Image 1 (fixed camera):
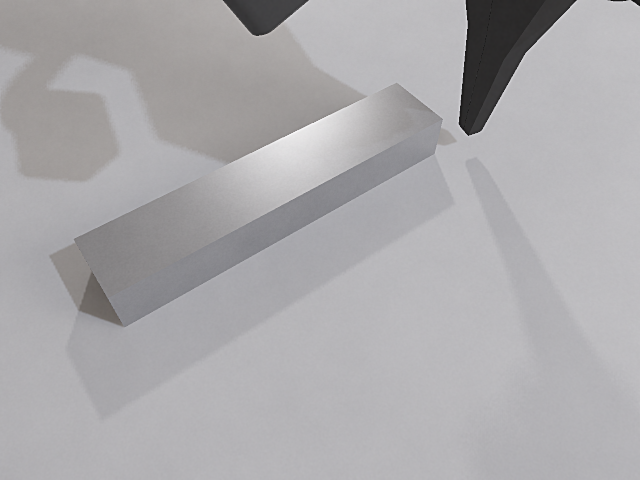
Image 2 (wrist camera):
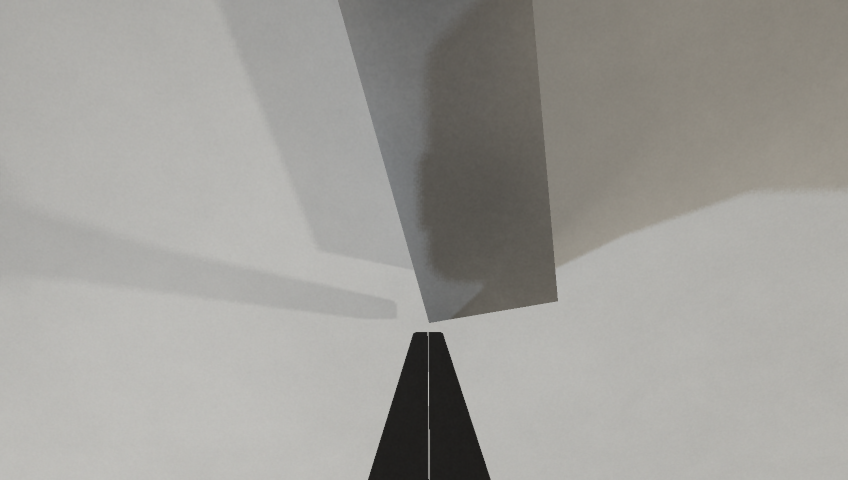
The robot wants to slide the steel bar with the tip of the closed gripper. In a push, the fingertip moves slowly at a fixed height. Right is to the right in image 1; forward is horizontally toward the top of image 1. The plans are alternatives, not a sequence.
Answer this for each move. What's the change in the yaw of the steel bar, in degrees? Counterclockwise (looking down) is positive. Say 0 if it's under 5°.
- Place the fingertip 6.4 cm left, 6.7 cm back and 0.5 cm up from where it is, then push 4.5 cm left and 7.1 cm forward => 38
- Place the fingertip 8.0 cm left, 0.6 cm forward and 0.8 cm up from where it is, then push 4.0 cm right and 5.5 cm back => -36
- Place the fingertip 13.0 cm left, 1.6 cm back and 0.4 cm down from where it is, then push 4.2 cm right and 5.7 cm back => 33
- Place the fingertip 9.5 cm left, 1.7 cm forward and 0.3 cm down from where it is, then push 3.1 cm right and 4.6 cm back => -18
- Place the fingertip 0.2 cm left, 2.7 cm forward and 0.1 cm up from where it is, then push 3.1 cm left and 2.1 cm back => 0
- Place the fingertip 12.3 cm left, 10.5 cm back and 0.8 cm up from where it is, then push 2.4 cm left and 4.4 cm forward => -21
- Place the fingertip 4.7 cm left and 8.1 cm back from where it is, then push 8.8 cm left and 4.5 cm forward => -32
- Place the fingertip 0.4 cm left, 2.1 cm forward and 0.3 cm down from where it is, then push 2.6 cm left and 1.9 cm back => 0
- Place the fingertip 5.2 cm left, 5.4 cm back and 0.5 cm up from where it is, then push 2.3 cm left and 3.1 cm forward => 18
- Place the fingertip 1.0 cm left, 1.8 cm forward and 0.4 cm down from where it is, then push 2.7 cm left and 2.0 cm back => 0
